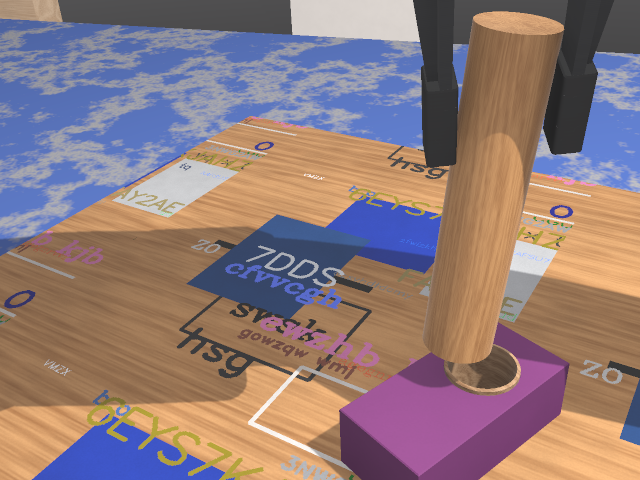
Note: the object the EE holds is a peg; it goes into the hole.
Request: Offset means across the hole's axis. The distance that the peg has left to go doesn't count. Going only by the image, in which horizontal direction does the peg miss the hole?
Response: Leftward
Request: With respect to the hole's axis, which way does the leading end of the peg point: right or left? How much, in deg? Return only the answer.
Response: Left, 5°
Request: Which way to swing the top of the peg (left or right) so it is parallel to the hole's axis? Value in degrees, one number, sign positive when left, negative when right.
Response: 5
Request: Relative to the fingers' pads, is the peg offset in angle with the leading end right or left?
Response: Left
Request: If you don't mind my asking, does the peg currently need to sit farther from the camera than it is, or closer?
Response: farther
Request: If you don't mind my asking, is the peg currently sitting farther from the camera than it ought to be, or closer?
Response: closer
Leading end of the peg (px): (457,340)
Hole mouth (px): (482,365)
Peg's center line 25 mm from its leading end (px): (467,287)
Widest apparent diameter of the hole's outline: 70 px
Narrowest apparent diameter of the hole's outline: 45 px
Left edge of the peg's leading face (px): (422,334)
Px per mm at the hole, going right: 2.6
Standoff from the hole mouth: 14.9 mm
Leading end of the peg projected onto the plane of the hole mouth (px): (454,370)
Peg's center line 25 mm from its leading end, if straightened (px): (460,287)
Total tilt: 5°
